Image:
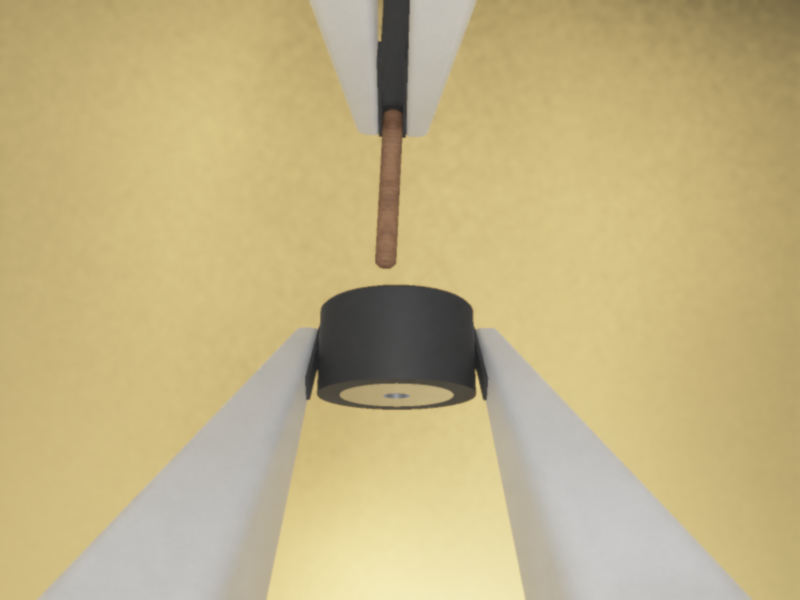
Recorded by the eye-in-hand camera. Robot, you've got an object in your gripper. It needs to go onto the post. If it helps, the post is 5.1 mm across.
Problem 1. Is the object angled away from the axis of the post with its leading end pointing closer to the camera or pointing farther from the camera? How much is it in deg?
7° farther
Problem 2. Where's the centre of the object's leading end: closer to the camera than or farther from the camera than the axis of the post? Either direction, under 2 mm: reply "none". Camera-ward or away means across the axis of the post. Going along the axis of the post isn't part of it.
Farther
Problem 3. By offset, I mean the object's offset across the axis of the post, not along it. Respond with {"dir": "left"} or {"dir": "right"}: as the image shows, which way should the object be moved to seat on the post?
{"dir": "left"}
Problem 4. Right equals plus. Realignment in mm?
-3.2 mm
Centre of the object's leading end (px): (396, 310)
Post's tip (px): (385, 267)
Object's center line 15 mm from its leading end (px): (396, 372)
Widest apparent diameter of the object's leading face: 153 px
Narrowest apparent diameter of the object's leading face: 49 px
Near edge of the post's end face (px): (385, 265)
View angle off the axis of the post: 74°
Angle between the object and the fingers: 49°
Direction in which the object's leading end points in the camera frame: [0.00, -0.94, 0.34]
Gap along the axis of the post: 9.3 mm
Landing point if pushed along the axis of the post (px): (398, 272)
